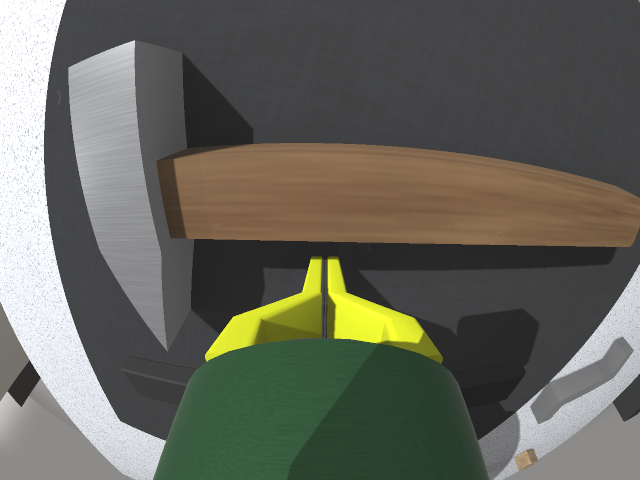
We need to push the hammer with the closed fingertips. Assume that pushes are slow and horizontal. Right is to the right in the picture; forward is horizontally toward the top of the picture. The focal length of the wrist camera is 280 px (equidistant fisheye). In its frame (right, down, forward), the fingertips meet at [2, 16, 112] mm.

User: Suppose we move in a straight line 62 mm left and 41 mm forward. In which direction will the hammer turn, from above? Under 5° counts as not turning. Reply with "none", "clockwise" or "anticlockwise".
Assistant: none
